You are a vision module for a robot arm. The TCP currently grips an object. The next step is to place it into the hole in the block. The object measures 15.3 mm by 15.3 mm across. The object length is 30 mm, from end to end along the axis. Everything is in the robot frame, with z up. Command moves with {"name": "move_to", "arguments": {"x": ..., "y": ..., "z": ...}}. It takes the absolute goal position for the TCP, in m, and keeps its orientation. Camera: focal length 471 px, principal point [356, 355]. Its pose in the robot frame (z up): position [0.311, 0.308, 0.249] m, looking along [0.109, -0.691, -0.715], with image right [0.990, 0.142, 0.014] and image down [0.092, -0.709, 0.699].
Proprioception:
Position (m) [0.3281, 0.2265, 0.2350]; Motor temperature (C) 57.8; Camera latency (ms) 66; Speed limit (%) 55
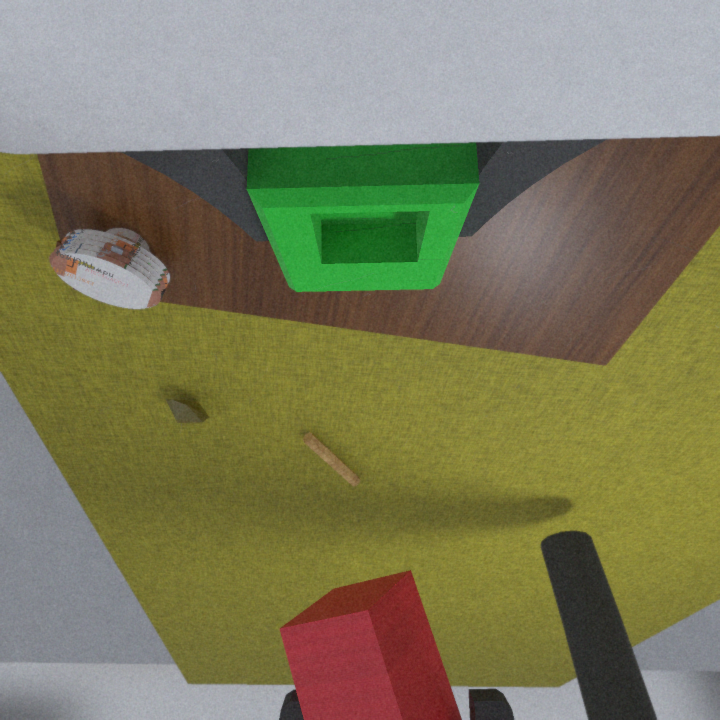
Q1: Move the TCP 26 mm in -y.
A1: {"name": "move_to", "arguments": {"x": 0.3281, "y": 0.2005, "z": 0.2350}}
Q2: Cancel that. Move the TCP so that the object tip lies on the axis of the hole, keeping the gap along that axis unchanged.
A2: {"name": "move_to", "arguments": {"x": 0.3321, "y": 0.2287, "z": 0.2360}}
